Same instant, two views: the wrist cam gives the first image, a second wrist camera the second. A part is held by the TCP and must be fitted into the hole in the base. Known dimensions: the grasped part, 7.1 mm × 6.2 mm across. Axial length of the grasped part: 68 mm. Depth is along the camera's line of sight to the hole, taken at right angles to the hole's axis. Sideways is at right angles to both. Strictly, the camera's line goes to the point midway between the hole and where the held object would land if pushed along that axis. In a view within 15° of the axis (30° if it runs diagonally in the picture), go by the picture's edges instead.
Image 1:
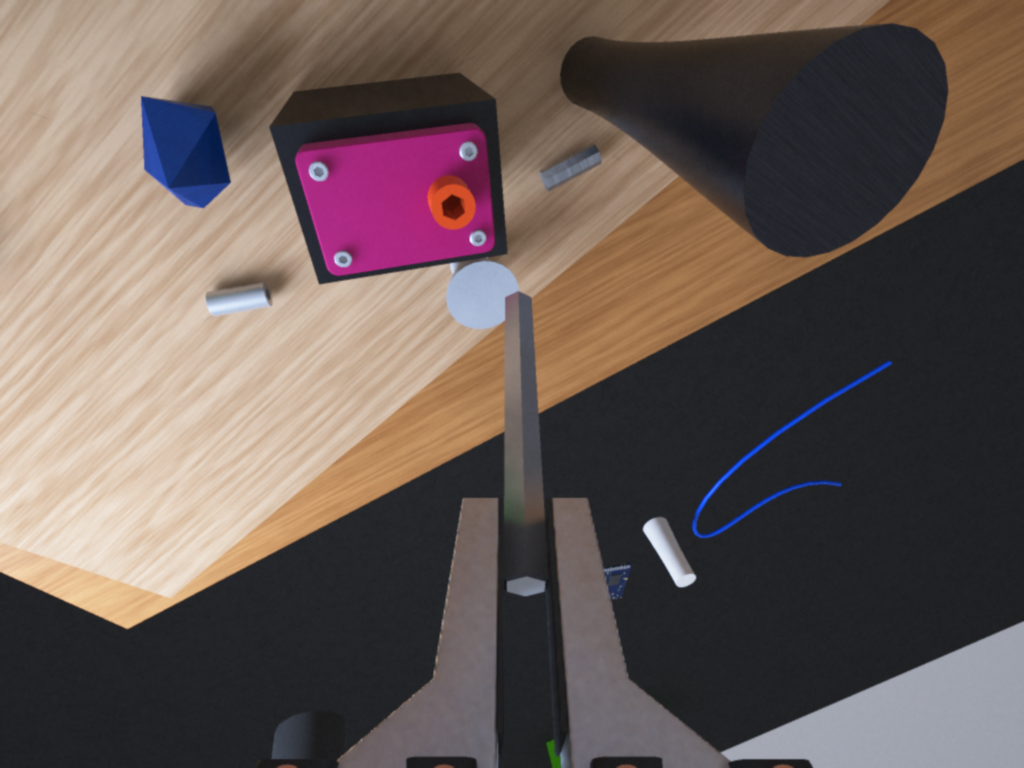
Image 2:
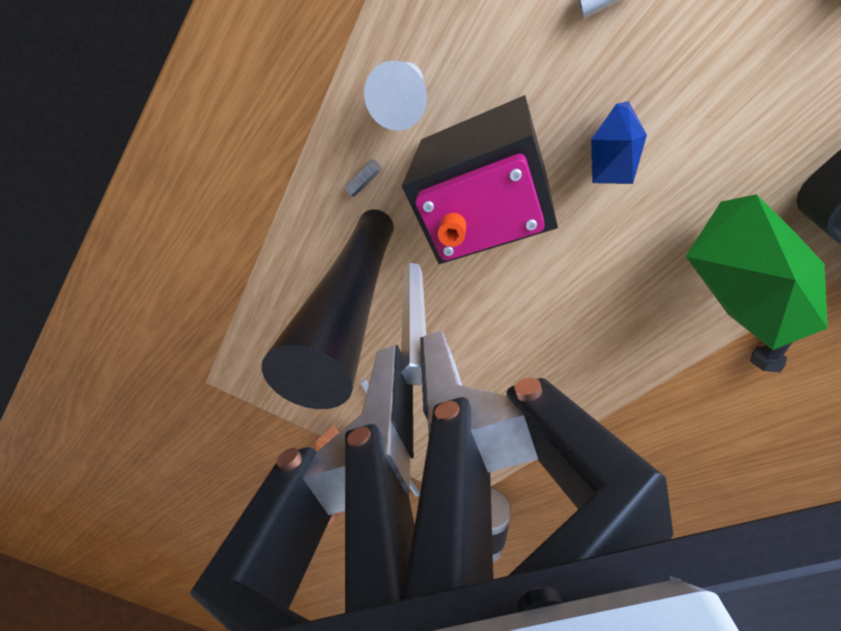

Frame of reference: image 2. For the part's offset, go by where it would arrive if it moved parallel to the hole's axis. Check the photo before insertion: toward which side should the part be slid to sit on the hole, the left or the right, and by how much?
The right, 12.5 mm
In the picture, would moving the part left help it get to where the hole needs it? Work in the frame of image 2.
No
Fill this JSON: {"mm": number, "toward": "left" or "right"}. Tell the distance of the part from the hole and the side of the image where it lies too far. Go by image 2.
{"mm": 12.5, "toward": "left"}
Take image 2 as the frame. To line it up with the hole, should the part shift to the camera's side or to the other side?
the other side
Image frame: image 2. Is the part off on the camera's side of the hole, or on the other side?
the camera's side
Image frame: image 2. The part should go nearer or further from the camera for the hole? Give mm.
Further, 4.4 mm.
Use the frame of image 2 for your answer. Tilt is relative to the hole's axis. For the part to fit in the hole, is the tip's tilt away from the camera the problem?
Yes
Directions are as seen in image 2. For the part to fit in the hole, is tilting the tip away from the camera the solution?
No
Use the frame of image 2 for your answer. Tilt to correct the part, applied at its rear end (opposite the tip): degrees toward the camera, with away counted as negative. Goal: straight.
-13°
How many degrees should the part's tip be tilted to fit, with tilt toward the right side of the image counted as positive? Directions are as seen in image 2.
7°
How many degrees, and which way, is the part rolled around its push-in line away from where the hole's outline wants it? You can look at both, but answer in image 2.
3° clockwise.
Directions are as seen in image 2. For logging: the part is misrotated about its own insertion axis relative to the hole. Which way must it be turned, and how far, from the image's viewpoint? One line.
counterclockwise 3 degrees
